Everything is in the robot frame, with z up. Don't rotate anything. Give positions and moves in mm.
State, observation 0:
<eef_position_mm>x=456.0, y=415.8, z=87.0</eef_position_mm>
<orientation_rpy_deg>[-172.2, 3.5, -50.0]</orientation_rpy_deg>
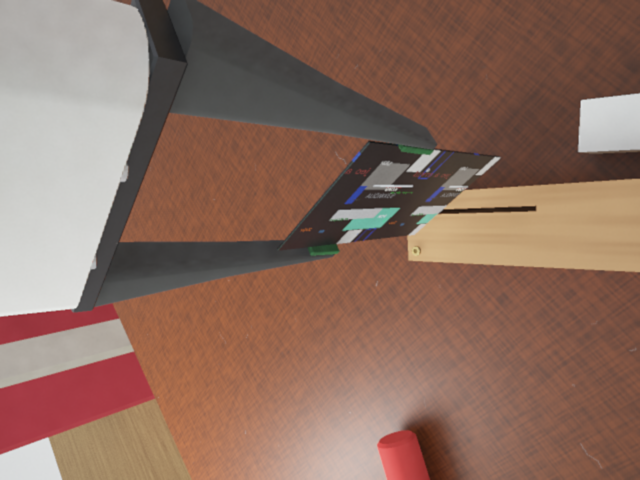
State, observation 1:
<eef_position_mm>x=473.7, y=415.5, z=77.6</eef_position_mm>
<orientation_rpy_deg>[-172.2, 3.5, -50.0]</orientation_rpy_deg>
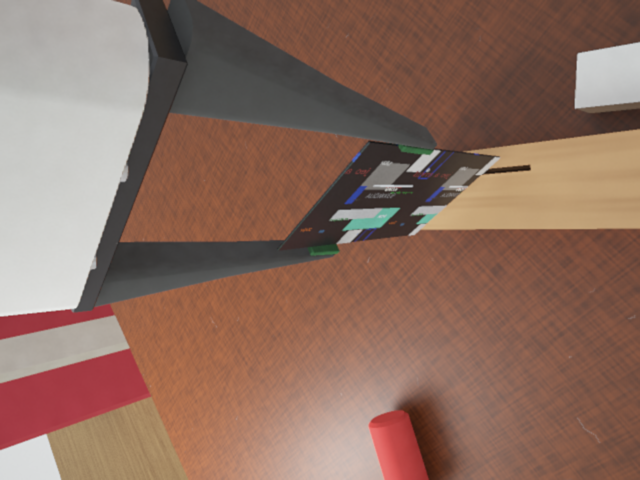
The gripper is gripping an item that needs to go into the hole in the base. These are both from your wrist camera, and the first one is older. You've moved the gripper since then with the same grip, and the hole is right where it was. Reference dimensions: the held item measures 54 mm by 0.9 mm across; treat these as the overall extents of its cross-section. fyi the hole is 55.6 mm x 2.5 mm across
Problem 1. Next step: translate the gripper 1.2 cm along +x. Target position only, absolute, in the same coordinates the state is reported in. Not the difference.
x=485.7, y=415.5, z=77.6
